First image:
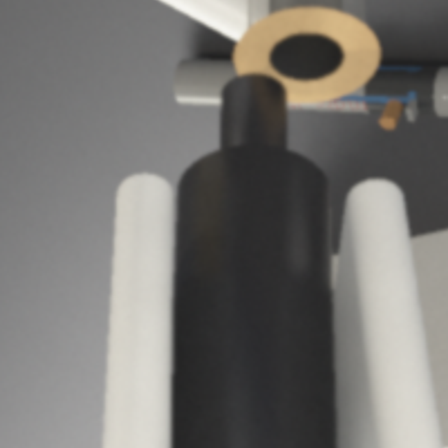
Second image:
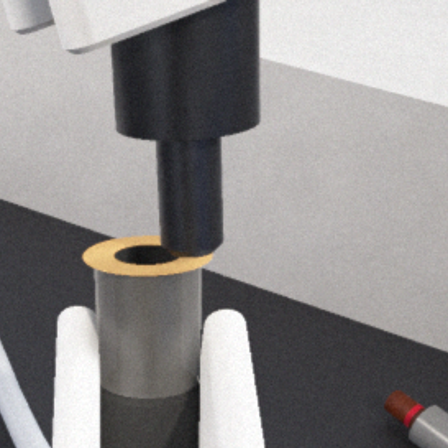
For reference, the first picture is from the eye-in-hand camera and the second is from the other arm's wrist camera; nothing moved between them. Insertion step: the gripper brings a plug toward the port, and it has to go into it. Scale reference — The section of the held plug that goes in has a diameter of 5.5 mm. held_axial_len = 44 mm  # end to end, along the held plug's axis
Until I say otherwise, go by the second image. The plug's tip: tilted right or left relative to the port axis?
Right
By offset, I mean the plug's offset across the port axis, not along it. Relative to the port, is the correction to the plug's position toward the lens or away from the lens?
Away from the lens
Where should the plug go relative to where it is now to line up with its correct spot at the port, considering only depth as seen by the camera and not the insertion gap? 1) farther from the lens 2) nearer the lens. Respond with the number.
1
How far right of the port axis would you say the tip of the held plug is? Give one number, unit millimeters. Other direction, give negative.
4.0
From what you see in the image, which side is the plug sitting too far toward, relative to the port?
The right
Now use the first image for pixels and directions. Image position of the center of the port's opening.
(306, 56)
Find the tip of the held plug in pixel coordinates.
(254, 88)
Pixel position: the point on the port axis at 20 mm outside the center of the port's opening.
(309, 264)
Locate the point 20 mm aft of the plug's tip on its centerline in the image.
(252, 288)
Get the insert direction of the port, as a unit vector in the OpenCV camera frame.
[0.05, -0.85, 0.53]
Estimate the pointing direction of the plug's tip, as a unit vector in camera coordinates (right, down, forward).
[0.05, -0.82, 0.56]
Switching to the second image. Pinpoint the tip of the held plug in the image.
(192, 250)
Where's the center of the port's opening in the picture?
(147, 255)
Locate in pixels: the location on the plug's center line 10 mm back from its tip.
(188, 136)
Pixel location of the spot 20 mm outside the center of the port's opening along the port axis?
(144, 22)
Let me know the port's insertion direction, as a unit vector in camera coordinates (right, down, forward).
[0.03, 0.91, 0.42]
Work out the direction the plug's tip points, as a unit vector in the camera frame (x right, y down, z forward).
[0.07, 0.90, 0.43]
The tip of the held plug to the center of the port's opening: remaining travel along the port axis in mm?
1.2 mm
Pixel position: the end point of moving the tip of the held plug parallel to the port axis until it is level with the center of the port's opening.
(192, 264)
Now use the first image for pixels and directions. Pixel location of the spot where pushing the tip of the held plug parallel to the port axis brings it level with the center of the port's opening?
(254, 76)
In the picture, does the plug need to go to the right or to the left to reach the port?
It needs to go to the right.
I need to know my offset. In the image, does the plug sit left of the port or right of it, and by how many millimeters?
Left of it, 4.3 mm
